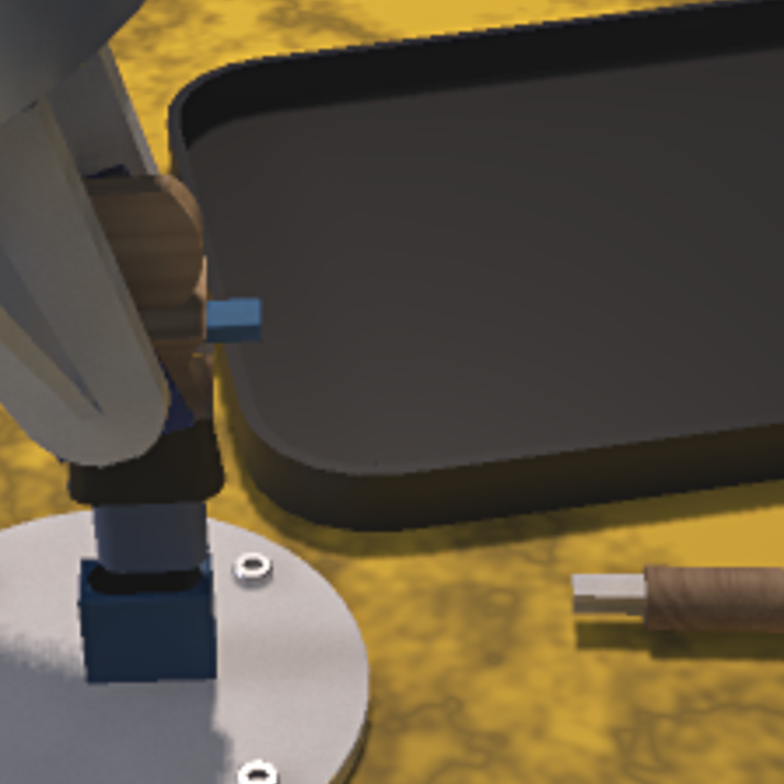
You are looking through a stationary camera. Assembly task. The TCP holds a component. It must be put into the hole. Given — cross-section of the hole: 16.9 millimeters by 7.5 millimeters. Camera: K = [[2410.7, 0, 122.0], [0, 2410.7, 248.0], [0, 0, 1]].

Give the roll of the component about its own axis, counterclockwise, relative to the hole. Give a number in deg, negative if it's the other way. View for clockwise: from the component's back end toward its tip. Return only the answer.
0

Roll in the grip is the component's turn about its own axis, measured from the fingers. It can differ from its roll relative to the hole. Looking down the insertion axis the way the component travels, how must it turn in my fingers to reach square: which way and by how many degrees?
Clockwise, 11 degrees

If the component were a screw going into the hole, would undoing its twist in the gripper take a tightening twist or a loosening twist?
It would take a tightening twist of 11 degrees.

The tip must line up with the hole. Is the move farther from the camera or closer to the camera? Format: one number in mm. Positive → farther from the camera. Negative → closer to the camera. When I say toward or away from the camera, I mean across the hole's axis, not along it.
-0.5
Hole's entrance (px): (144, 576)
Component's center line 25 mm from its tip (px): (140, 422)
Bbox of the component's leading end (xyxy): [101, 540, 206, 573]
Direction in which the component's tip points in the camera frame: [0.08, 0.83, 0.55]
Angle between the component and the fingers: 23°
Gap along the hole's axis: 3.3 mm
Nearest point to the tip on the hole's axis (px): (143, 559)
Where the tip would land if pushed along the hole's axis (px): (155, 573)
